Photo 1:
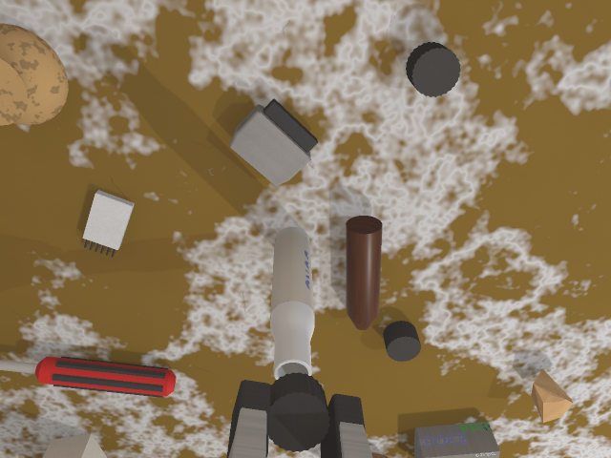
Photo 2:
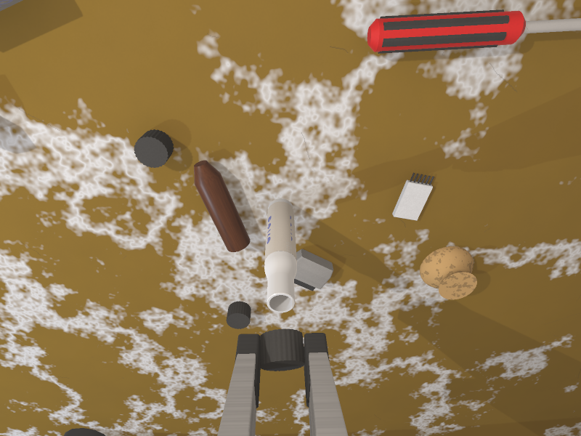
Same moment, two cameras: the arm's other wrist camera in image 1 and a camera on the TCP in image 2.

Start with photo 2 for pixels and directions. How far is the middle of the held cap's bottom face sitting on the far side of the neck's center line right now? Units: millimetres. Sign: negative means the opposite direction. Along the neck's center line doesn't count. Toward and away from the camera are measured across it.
4.2

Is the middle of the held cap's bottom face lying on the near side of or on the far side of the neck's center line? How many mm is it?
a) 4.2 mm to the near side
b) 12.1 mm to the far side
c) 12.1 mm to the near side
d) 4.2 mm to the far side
d

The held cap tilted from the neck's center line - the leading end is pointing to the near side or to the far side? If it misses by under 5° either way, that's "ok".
near side

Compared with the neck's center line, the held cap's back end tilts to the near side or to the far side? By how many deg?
far side, 22°

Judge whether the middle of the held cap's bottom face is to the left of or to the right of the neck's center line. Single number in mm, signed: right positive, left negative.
0.1
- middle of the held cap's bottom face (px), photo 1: (295, 400)
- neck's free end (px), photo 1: (292, 373)
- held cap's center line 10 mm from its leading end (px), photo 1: (297, 418)
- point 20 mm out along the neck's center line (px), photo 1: (292, 426)
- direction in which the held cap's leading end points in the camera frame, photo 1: [-0.07, -0.16, 0.99]
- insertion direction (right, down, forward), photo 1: [-0.03, -0.51, 0.86]
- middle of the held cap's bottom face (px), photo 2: (281, 335)
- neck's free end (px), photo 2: (280, 303)
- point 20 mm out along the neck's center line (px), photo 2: (281, 341)
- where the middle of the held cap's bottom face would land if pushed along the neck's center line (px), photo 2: (281, 310)
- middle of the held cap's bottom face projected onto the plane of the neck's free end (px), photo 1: (295, 364)

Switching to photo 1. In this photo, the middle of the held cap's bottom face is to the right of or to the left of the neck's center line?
right

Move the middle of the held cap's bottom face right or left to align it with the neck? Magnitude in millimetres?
left, 1.0 mm
